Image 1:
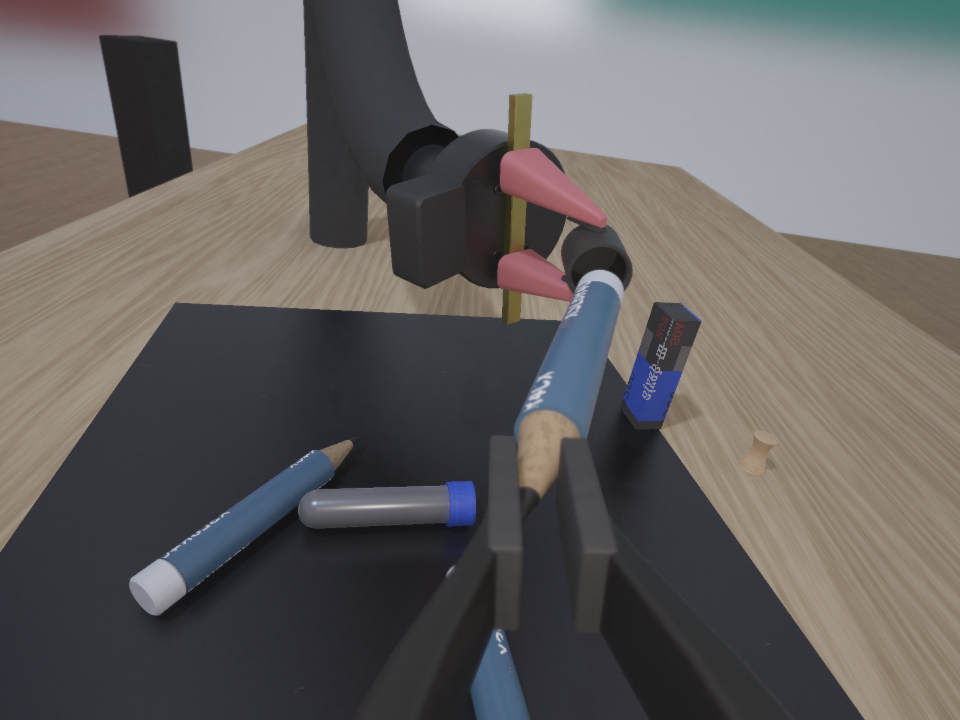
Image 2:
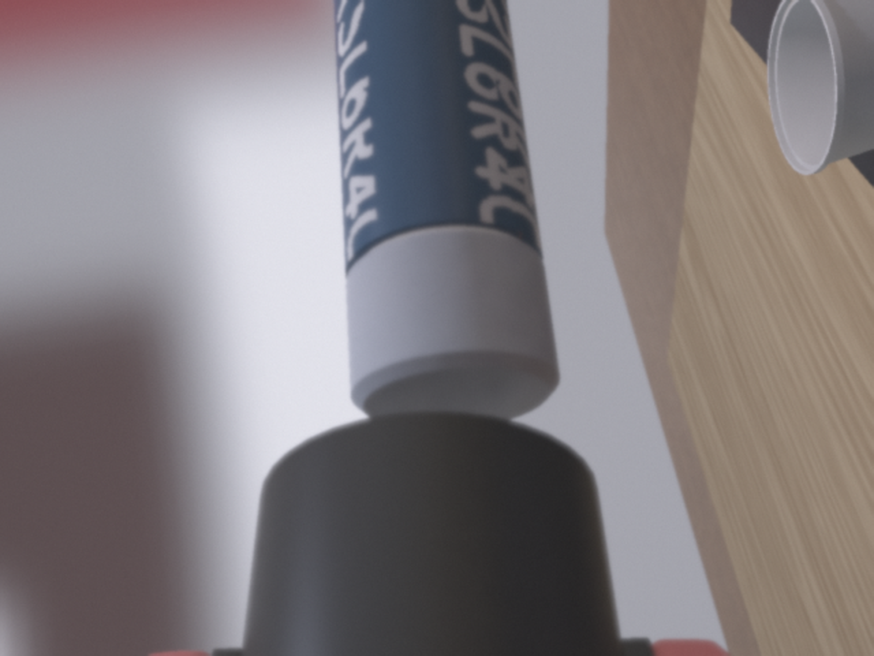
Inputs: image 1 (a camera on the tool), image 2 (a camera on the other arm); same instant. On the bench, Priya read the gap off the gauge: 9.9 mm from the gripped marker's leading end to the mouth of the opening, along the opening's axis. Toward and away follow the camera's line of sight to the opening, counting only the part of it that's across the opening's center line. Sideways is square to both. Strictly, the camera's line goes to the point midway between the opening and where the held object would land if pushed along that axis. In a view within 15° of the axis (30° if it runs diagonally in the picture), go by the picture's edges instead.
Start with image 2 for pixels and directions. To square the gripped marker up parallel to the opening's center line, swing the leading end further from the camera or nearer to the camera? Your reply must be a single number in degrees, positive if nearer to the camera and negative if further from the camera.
17

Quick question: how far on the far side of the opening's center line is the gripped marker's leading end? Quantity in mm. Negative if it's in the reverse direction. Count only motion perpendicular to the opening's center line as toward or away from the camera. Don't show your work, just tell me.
-0.7

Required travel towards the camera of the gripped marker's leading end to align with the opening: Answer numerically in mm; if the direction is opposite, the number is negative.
-0.7
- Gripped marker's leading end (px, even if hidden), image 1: x=600, y=290
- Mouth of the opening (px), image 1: x=599, y=274
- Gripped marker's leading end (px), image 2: x=456, y=401
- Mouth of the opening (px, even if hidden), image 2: x=429, y=507
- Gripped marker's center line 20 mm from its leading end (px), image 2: x=438, y=204
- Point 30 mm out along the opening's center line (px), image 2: x=425, y=246
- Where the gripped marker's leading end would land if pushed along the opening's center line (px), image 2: x=460, y=502
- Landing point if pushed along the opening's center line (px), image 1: x=596, y=280

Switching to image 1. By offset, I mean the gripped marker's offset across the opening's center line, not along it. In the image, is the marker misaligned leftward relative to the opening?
Yes

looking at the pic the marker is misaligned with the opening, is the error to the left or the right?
to the left
